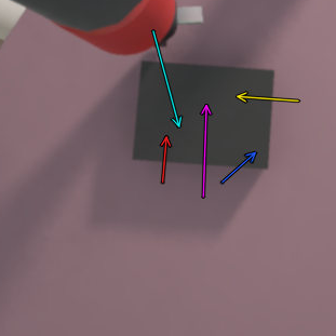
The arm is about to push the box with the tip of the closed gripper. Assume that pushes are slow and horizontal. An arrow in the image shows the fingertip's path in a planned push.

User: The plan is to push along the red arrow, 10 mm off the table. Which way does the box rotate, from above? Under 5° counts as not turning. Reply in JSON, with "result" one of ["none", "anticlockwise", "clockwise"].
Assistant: {"result": "clockwise"}
